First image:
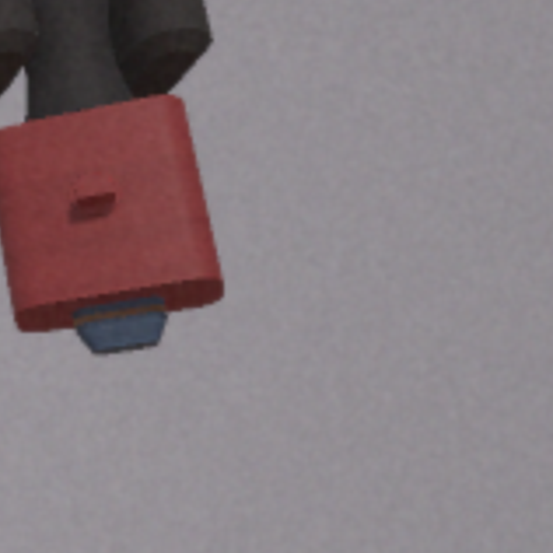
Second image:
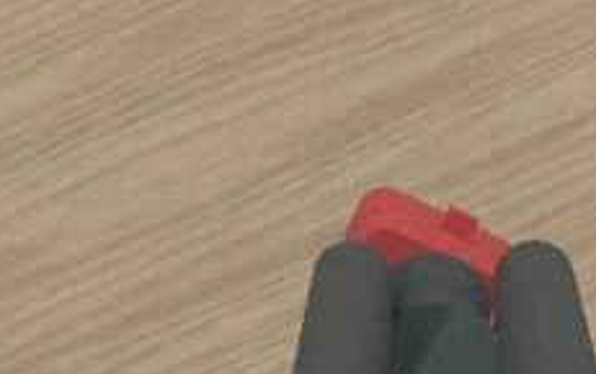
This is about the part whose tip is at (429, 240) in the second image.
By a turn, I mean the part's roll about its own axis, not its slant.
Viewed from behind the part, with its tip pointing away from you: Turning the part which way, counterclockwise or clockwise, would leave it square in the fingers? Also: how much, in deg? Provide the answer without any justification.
Counterclockwise, 25.8 deg

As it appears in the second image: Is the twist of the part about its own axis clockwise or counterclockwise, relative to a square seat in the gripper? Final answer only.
Clockwise

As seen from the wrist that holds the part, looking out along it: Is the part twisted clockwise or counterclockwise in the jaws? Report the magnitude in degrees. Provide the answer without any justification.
Clockwise, 25.8 deg

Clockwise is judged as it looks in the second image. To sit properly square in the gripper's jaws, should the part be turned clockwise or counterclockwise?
Counterclockwise
